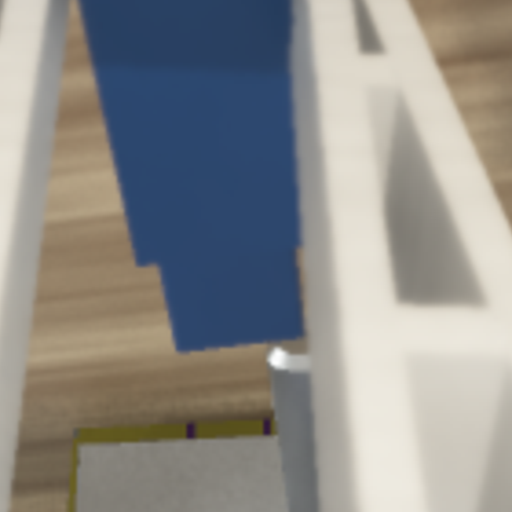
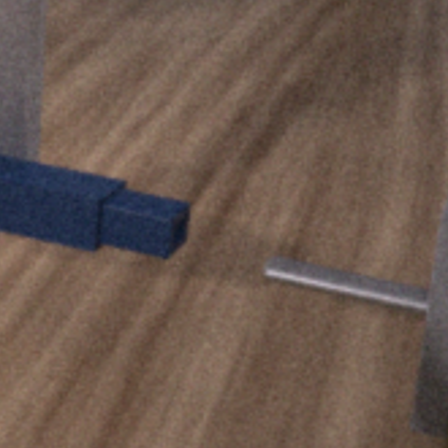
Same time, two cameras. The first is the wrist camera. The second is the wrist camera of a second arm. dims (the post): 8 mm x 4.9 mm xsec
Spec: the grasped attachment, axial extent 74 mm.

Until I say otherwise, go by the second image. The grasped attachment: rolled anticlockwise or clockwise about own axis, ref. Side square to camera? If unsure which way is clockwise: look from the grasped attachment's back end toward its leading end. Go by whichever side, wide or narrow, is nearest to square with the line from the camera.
Clockwise
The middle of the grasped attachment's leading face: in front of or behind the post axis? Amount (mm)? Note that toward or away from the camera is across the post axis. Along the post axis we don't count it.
In front, 8 mm
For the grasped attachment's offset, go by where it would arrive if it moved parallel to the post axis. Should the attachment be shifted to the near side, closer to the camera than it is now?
No
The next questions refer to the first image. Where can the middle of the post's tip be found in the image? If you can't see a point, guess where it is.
(301, 344)
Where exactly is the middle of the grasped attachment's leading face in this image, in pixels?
(236, 304)
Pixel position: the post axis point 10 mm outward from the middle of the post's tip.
(295, 290)
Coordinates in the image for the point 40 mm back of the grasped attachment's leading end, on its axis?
(191, 16)
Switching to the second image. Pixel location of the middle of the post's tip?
(265, 267)
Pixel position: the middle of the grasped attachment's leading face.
(180, 230)
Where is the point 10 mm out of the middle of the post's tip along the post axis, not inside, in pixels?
(222, 257)
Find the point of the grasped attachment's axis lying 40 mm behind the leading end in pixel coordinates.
(12, 194)
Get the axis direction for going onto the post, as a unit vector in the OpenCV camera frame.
[0.95, 0.17, -0.27]
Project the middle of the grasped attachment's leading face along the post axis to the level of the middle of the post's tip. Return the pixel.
(261, 248)
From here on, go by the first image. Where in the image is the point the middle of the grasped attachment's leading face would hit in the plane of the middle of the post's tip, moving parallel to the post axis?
(252, 405)
